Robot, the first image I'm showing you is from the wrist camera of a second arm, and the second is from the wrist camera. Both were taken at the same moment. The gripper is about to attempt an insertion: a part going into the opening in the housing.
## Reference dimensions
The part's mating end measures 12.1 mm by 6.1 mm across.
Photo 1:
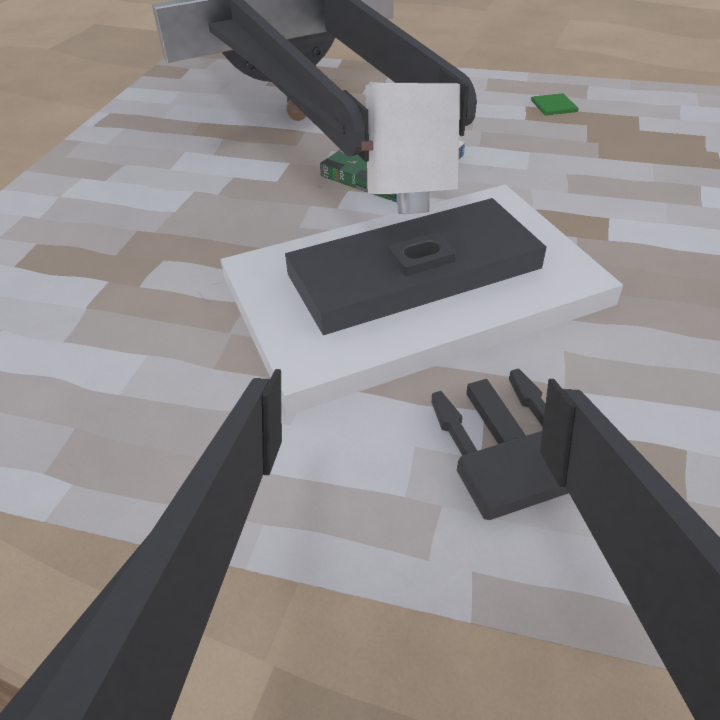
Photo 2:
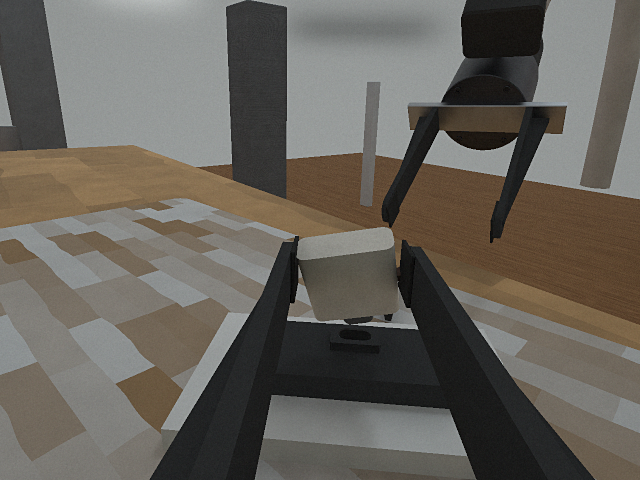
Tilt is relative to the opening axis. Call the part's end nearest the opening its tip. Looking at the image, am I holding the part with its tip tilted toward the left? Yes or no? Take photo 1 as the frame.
No

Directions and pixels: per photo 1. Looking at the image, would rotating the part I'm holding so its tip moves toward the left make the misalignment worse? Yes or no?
No
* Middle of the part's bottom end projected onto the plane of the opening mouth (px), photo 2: [356, 342]
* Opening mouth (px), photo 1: [422, 249]
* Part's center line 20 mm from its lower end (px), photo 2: [352, 285]
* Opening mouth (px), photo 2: [355, 334]
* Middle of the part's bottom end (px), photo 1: [413, 212]
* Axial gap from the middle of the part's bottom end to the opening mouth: 12 mm

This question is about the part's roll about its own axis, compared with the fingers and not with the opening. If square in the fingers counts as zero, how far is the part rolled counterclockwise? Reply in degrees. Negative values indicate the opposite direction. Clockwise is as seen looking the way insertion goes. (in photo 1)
2.4
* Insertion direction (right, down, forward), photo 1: [0.03, 0.71, 0.71]
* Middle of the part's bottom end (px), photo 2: [358, 317]
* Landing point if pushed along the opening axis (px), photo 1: [412, 240]
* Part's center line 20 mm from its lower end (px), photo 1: [413, 153]
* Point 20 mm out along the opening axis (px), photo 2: [357, 291]
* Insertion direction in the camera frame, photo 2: [-0.02, 0.95, 0.31]
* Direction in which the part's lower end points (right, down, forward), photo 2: [0.18, 0.73, 0.65]

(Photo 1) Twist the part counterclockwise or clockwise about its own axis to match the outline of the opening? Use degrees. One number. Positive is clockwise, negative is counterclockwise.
3.0

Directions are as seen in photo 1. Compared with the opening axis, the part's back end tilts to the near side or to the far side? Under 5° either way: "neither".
Far side

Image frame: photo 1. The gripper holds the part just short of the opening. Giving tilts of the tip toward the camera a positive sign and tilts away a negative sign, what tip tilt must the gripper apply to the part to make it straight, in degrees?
-26.2°

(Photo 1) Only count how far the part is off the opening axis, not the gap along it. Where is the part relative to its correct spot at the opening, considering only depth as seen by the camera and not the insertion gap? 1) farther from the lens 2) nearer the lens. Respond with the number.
1

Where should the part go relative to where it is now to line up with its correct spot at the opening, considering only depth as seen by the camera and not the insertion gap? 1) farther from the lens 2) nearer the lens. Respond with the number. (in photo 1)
2

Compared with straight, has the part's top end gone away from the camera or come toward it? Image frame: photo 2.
Toward

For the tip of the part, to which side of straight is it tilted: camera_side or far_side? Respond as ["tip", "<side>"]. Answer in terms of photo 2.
["tip", "far_side"]

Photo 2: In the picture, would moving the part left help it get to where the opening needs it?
Yes

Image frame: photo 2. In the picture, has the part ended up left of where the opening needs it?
No
